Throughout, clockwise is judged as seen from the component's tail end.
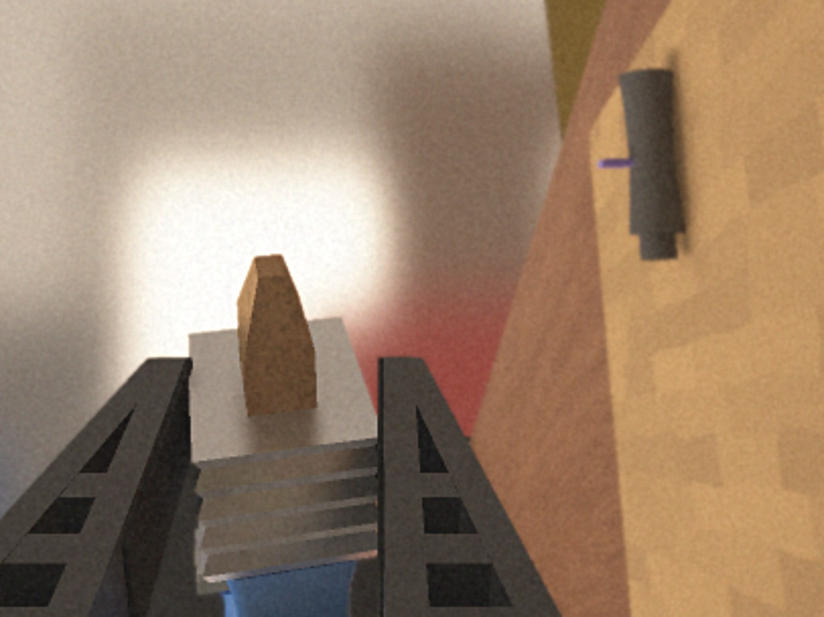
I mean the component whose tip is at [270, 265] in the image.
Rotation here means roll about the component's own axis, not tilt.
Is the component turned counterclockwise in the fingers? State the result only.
no
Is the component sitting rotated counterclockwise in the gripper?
no
